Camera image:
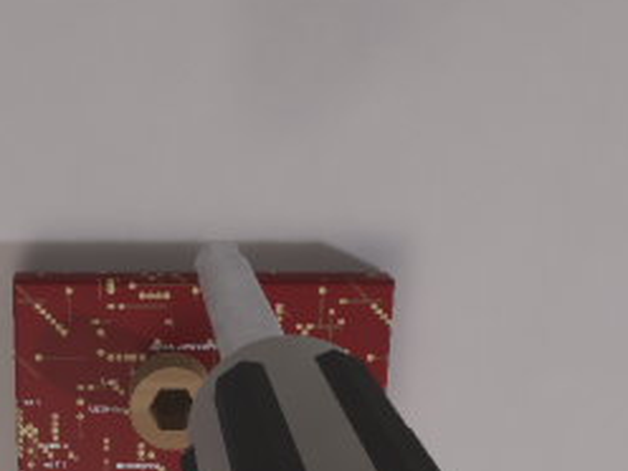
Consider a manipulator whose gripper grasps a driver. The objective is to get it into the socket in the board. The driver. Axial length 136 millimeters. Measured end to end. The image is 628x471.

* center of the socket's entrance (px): (172, 409)
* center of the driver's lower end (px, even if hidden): (219, 261)
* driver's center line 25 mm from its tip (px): (234, 299)
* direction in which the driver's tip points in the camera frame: [0.00, -0.36, 0.93]
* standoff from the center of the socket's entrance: 10 mm
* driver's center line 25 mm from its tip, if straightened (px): (234, 299)
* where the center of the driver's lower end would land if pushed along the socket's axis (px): (214, 249)

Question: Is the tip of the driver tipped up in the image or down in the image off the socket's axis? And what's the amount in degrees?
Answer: 0.0 deg

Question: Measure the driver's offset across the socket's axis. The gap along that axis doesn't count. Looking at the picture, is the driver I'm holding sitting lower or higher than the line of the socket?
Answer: higher

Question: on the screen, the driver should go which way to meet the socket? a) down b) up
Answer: a
